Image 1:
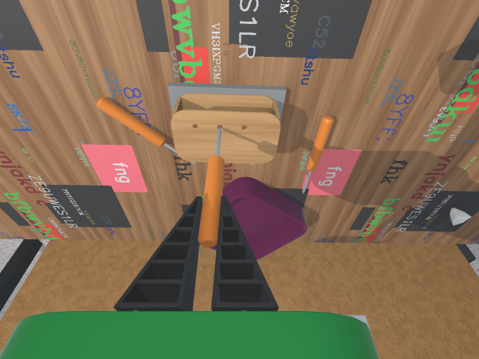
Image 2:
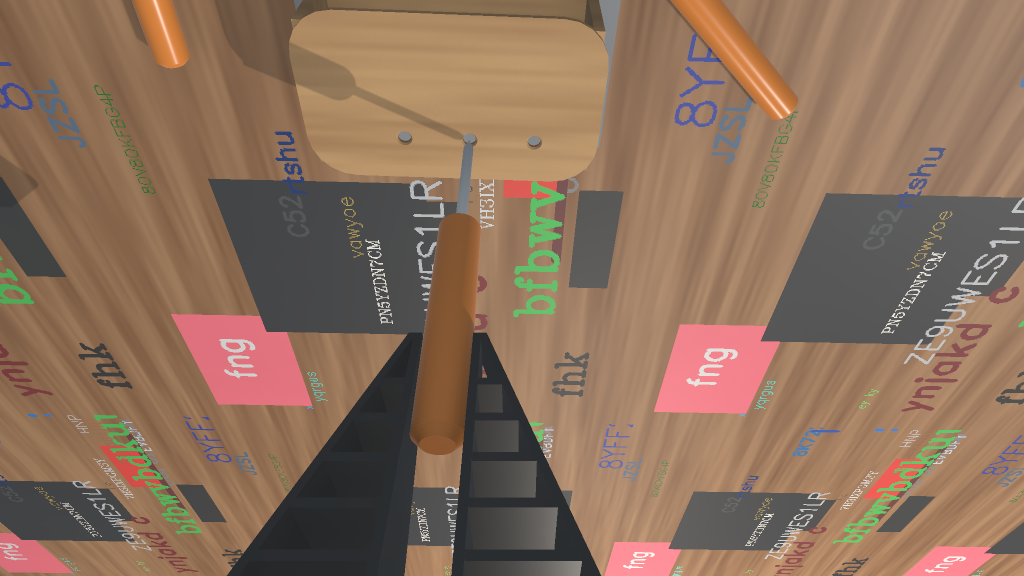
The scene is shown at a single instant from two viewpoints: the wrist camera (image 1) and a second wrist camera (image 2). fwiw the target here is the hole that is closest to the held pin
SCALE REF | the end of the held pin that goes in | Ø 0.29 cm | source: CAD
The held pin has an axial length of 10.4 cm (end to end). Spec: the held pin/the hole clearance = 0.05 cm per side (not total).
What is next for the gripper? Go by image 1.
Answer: It's lined up and straight, so push it straight in.
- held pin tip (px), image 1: (220, 127)
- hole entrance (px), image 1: (220, 127)
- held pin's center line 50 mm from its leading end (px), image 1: (215, 170)
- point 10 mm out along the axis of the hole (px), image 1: (219, 134)
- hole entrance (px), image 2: (469, 140)
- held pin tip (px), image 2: (469, 141)
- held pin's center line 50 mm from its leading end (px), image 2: (457, 251)
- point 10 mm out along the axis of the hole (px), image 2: (467, 158)
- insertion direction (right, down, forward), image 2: [0.00, -0.71, 0.71]
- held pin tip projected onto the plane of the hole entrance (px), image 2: (469, 140)
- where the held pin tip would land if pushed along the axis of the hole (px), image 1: (220, 127)

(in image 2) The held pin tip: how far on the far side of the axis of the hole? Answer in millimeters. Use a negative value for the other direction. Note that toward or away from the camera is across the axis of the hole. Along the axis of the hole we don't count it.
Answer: 0
